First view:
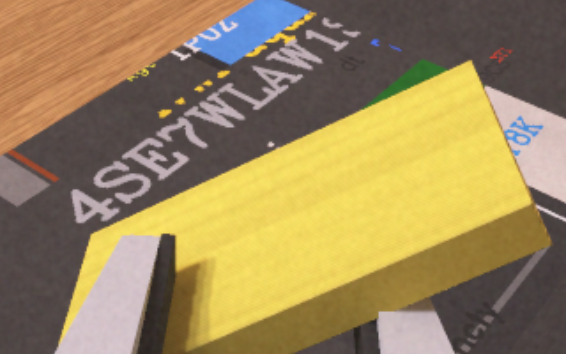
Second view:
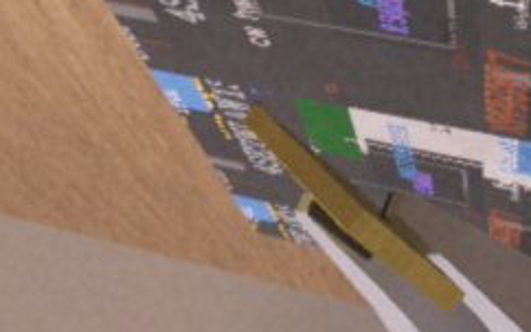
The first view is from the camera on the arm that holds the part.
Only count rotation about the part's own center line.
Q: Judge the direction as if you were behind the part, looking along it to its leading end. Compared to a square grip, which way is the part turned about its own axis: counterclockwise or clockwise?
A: Counterclockwise
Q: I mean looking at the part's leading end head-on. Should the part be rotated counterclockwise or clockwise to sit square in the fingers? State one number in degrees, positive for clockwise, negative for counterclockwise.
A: -30.0
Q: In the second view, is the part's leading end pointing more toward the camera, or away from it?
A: Toward
